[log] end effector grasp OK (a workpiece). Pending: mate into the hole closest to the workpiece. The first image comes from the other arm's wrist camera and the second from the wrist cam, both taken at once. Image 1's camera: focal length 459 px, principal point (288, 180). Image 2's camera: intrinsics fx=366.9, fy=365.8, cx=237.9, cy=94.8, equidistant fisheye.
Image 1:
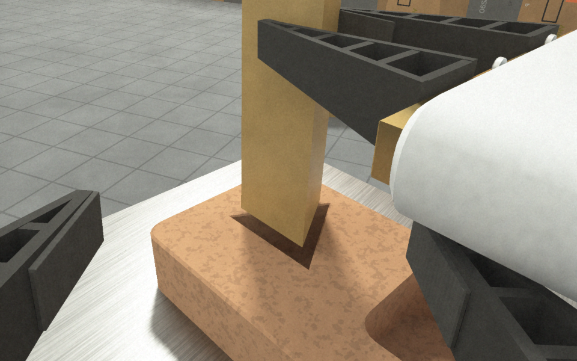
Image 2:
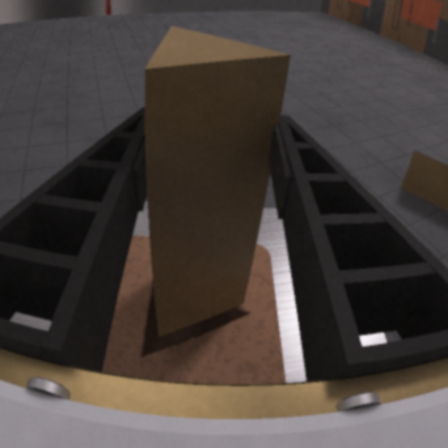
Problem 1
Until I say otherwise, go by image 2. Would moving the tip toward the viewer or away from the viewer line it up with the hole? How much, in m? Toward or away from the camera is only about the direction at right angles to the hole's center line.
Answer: Toward, 0.0040 m
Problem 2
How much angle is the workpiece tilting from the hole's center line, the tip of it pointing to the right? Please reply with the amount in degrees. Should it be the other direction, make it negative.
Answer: -1
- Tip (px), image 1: (287, 216)
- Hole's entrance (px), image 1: (289, 227)
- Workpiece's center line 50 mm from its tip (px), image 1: (295, 107)
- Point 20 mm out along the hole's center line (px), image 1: (291, 187)
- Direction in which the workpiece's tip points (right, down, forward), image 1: [-0.06, 0.86, 0.50]
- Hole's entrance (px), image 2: (182, 310)
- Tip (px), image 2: (190, 300)
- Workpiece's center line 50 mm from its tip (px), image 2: (193, 211)
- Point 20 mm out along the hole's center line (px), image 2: (180, 281)
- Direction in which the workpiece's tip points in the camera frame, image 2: [-0.10, 0.91, 0.40]
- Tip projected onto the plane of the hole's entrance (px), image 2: (190, 302)
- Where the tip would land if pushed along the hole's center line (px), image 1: (287, 219)
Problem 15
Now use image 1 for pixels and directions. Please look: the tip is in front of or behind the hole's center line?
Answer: Behind
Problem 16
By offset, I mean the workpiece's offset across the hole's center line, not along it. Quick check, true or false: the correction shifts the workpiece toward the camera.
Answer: True
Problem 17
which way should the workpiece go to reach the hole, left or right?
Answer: right
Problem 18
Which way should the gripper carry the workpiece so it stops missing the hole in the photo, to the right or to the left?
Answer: It should carry it to the right.
